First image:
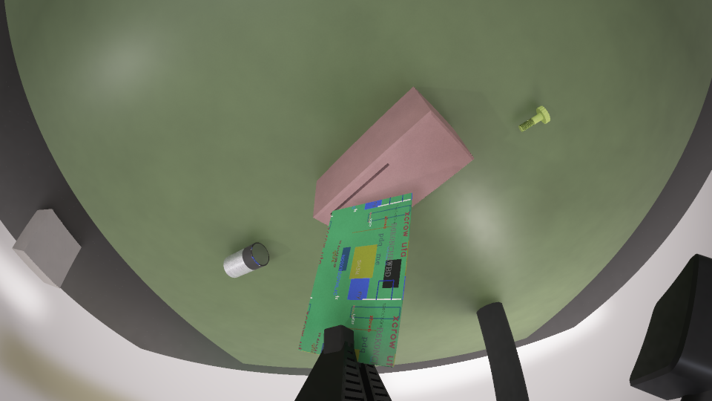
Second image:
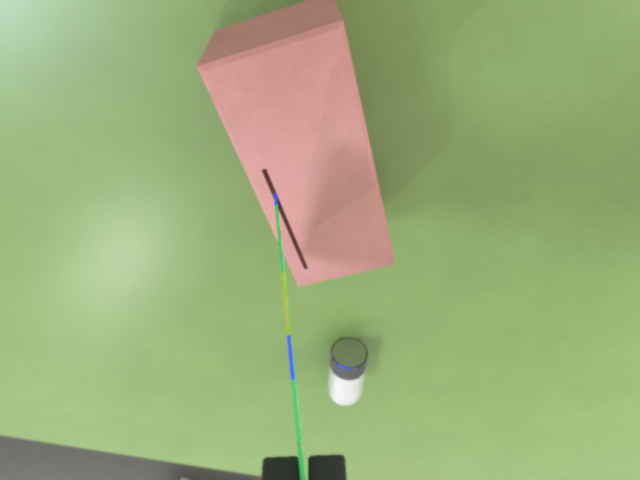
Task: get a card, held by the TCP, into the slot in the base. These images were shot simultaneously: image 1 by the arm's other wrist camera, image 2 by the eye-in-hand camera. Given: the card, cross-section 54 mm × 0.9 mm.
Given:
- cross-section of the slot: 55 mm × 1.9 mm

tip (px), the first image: (369, 202)
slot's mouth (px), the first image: (357, 191)
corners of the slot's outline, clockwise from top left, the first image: (330, 213), (387, 163), (389, 165), (332, 214)
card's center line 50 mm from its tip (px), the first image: (353, 286)
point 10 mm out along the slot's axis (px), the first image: (358, 201)
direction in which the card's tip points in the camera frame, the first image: [0.17, -0.81, 0.56]
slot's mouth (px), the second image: (287, 224)
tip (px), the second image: (280, 238)
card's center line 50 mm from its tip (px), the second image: (293, 376)
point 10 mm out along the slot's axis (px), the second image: (287, 240)
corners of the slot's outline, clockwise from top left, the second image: (261, 170), (266, 169), (307, 267), (304, 268)
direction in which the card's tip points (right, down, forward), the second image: [-0.13, -0.85, 0.51]
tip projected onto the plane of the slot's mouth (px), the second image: (280, 208)
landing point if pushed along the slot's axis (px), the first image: (366, 183)
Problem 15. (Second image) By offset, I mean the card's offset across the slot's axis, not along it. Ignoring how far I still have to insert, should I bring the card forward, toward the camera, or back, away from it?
I should bring it back.
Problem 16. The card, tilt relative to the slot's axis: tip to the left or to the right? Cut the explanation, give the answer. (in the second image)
left
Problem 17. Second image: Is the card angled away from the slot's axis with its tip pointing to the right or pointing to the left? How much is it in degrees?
left, 6°
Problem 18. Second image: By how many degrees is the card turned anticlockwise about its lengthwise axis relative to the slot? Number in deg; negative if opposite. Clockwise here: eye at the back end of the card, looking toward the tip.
-15
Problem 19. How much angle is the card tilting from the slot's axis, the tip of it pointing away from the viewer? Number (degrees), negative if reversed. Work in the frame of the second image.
-18
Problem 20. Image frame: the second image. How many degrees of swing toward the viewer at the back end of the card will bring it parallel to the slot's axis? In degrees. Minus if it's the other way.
18
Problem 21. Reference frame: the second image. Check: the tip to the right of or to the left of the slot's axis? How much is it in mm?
left, 2.7 mm
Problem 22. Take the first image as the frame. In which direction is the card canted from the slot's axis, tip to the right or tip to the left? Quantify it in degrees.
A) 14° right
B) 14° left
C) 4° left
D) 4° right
A
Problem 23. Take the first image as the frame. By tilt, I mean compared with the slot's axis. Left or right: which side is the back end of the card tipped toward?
Left
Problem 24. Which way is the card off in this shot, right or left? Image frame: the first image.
It's off to the right.
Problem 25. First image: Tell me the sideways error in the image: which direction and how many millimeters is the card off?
Right, 6.2 mm
